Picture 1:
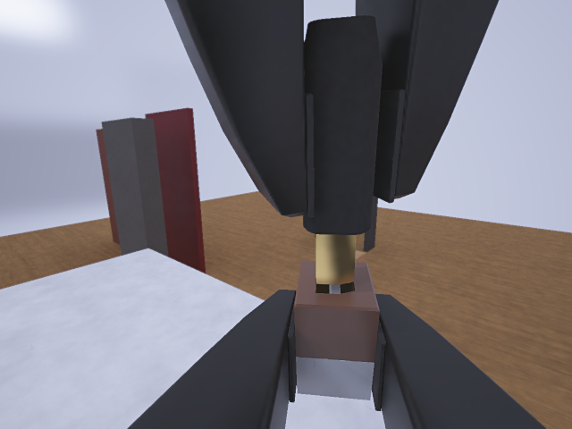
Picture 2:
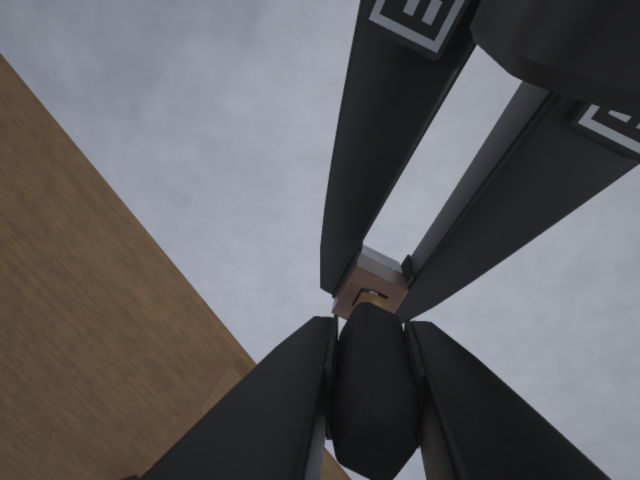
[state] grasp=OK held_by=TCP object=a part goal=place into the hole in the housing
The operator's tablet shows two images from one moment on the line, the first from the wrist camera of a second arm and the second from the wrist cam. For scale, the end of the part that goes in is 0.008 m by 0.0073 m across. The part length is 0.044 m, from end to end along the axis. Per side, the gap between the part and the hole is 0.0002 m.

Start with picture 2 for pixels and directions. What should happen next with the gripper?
It's lined up and straight, so slide it straight in.
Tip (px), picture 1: (334, 273)
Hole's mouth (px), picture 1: (334, 281)
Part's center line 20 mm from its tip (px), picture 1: (336, 179)
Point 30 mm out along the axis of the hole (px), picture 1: (339, 132)
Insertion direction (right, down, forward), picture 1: [0.04, 0.93, 0.38]
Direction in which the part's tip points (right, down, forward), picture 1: [0.05, 0.93, 0.37]
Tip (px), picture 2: (369, 306)
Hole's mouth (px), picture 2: (368, 302)
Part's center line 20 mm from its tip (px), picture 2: (370, 350)
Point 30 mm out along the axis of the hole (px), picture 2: (371, 375)
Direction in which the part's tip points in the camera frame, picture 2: [0.13, -0.27, 0.95]
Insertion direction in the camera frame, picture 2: [0.13, -0.26, 0.96]
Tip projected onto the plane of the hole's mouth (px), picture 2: (368, 303)
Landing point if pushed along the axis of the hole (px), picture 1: (334, 280)
